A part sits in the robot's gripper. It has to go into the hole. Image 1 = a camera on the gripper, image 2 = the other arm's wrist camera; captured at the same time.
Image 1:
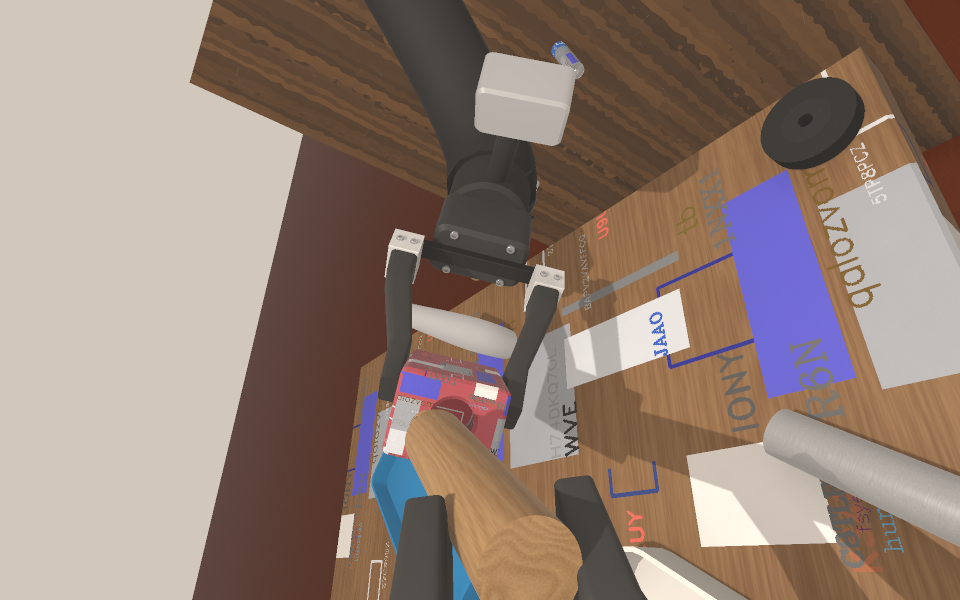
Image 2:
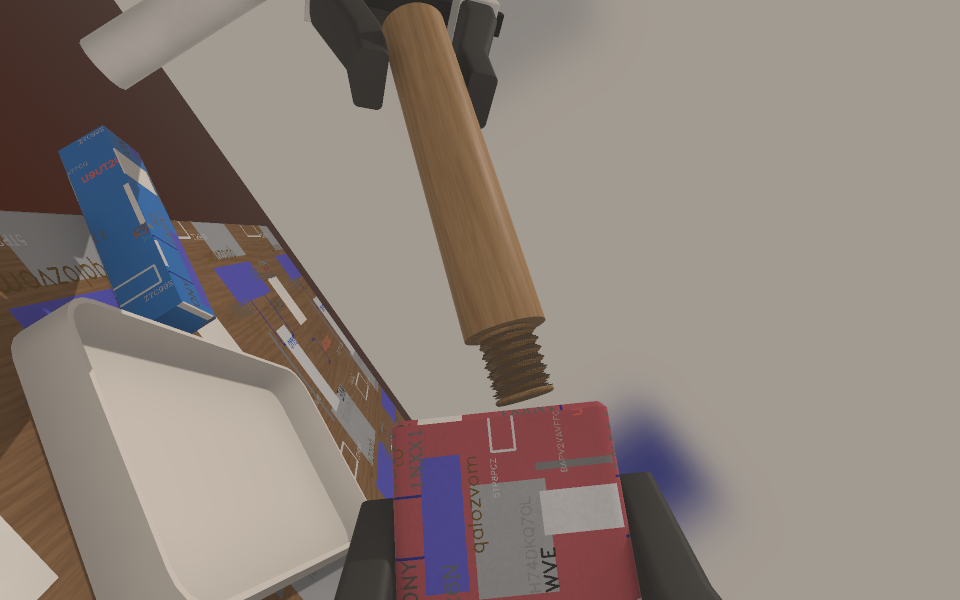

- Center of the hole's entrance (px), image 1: (452, 420)
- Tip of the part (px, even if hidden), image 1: (427, 429)
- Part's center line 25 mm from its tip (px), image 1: (438, 444)
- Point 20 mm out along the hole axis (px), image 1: (453, 434)
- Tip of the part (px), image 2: (525, 398)
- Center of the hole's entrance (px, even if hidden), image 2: (490, 422)
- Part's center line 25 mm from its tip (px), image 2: (497, 306)
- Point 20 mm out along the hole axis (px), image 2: (483, 343)
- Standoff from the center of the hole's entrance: 6 mm
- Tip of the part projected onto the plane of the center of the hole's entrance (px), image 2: (528, 420)
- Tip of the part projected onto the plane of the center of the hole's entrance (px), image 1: (428, 425)

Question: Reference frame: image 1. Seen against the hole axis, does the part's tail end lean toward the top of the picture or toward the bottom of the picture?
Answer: Up

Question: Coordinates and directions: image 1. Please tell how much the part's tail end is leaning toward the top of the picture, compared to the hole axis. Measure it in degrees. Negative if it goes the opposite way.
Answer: +3

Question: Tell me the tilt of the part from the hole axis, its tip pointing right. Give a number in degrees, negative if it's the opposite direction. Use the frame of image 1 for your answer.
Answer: -11

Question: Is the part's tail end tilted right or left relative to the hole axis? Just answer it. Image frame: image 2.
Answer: Left

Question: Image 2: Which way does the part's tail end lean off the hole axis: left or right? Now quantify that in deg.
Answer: 10 degrees left
